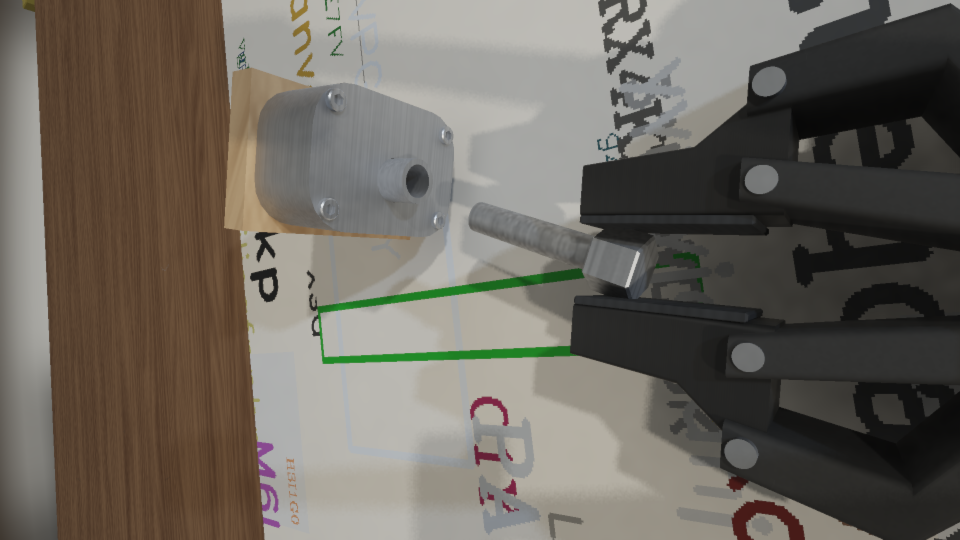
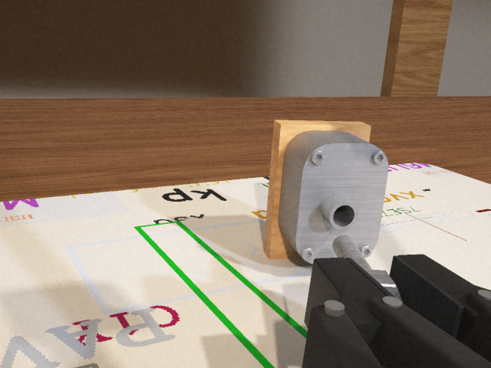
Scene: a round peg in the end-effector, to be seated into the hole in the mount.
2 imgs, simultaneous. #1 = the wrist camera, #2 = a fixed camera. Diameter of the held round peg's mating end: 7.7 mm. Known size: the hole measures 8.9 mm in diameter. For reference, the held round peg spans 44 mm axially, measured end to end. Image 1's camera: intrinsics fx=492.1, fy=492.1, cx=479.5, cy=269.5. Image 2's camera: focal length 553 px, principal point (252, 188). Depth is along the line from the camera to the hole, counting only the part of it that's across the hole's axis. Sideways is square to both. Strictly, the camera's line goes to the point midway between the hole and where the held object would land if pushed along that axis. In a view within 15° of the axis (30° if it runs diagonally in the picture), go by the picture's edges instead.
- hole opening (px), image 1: (417, 181)
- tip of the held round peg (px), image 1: (478, 216)
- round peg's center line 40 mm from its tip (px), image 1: (624, 264)
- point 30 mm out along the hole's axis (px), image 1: (511, 184)
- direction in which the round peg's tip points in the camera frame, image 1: [-0.76, -0.31, 0.58]
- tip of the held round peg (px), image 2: (342, 245)
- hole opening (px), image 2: (343, 216)
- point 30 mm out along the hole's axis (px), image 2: (379, 246)
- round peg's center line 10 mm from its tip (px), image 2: (349, 256)
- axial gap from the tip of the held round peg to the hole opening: 18.2 mm
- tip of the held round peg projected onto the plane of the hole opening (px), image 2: (323, 226)
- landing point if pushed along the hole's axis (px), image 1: (425, 212)
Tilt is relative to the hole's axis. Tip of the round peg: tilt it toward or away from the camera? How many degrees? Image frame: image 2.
Toward, 9°
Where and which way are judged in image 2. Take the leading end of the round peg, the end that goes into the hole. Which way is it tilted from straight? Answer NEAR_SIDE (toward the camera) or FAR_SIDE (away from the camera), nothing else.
FAR_SIDE
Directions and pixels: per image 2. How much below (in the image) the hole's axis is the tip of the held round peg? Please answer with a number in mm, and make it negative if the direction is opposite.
8.2
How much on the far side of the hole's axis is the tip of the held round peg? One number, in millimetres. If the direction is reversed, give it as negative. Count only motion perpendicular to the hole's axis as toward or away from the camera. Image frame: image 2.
-3.4
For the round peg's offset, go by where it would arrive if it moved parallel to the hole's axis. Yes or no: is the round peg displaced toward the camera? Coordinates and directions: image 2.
Yes
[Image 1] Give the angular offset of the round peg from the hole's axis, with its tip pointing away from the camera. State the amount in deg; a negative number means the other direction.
2
